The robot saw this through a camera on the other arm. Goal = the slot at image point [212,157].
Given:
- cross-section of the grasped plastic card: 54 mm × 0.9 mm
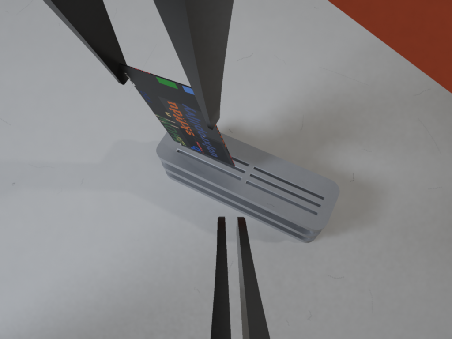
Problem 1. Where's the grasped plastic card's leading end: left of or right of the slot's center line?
left

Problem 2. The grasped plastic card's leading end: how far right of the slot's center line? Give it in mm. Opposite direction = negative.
-5.9
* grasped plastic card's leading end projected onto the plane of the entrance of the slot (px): (204,158)
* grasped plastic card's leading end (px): (203,152)

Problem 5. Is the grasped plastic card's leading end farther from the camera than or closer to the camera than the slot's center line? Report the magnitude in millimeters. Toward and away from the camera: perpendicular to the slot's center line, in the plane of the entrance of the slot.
0.0 mm

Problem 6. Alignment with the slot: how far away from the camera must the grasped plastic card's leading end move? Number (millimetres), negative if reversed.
0.0
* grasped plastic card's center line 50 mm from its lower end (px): (180,114)

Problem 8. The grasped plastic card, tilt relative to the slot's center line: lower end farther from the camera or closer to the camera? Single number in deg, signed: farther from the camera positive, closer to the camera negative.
-2

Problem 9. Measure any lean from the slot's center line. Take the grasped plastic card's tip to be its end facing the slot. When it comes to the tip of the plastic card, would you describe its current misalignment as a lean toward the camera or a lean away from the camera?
Toward
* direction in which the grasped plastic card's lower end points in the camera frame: [0.22, 0.42, 0.88]

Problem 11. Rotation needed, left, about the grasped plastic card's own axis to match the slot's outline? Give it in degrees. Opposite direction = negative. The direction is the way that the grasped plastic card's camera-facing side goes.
-2

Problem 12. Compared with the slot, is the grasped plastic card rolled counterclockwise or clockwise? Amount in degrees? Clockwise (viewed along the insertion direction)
clockwise, 2°

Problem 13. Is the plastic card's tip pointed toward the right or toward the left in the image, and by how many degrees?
Toward the right, 10°

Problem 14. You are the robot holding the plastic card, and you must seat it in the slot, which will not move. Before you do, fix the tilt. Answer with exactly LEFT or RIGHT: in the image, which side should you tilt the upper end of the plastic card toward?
RIGHT
